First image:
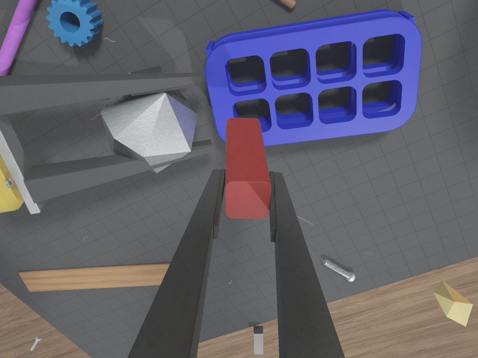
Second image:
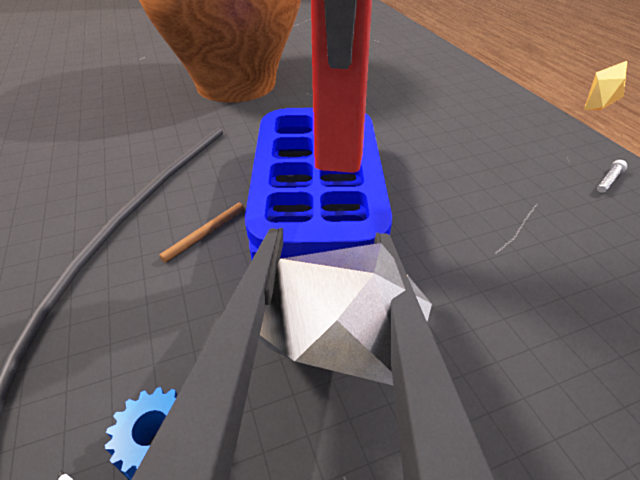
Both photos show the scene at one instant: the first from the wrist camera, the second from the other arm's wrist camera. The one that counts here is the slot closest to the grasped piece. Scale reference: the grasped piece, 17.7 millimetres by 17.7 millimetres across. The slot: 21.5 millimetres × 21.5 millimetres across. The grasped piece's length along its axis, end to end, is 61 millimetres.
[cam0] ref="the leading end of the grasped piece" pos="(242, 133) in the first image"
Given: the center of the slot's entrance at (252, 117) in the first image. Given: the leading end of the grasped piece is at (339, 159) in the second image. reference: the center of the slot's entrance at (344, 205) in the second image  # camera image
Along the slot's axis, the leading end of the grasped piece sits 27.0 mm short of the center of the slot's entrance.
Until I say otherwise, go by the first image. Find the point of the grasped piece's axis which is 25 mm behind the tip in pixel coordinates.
(244, 156)

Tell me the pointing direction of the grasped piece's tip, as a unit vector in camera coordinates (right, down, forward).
[-0.02, -0.53, 0.85]

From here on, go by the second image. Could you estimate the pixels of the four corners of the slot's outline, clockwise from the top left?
(319, 191), (365, 190), (370, 221), (320, 222)

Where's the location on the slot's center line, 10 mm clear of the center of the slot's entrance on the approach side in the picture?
(345, 187)

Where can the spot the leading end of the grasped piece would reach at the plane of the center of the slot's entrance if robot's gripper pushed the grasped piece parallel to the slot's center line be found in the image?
(337, 211)

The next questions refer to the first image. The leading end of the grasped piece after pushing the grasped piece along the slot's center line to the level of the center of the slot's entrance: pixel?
(244, 112)

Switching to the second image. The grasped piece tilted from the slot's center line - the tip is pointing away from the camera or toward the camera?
Toward

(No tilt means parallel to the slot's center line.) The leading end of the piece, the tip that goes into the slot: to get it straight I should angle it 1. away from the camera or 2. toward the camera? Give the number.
1

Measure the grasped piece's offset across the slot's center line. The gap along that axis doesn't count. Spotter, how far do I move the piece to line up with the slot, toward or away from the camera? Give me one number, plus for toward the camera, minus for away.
-4.4 mm

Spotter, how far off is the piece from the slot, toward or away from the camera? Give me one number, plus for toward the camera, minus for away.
+4.4 mm

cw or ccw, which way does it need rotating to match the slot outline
ccw

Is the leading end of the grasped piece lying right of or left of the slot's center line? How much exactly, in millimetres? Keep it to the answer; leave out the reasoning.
2.9 mm left

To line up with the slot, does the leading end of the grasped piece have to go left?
No
